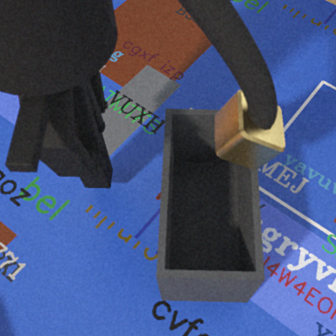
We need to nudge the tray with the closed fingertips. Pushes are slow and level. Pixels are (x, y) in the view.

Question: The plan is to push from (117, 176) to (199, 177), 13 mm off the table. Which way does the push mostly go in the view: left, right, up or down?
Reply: right

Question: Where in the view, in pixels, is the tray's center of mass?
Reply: (206, 210)

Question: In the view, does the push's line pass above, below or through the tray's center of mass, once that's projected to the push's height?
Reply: Above it

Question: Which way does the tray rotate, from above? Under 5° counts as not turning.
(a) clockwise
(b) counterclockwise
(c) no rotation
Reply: a
